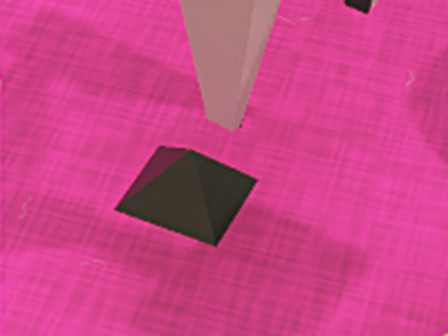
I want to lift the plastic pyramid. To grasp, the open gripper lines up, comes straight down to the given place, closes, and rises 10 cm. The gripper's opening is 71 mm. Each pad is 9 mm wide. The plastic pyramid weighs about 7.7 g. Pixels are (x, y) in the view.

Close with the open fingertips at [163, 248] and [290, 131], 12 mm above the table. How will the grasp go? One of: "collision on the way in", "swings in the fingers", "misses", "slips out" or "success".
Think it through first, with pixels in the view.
Way in: clear.
Between the pads: nothing. They close 3 mm short of it.
Answer: misses
